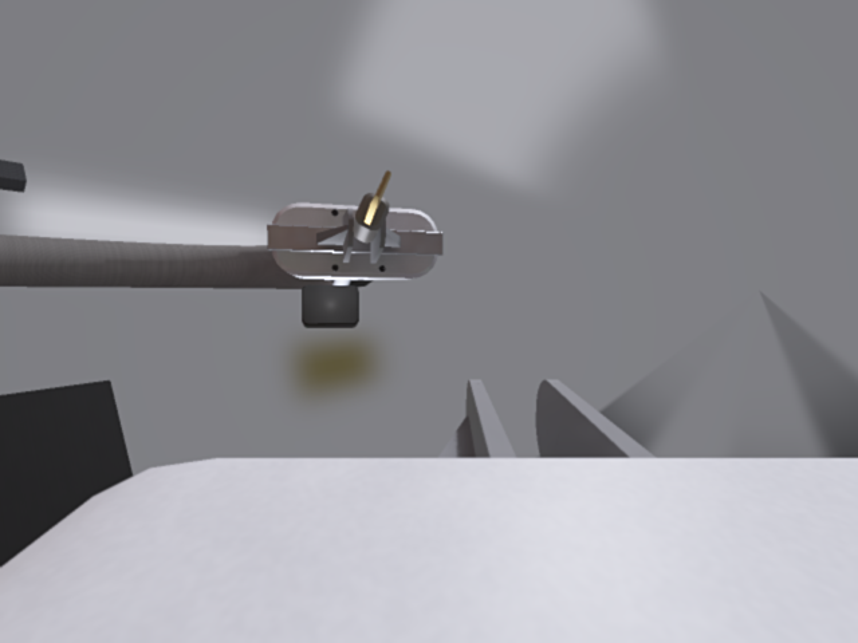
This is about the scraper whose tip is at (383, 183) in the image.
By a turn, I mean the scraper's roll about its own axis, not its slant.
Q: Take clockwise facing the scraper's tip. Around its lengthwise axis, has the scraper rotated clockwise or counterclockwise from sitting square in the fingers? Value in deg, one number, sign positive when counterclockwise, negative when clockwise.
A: -24.7
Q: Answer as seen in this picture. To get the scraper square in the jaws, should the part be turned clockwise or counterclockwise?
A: counterclockwise
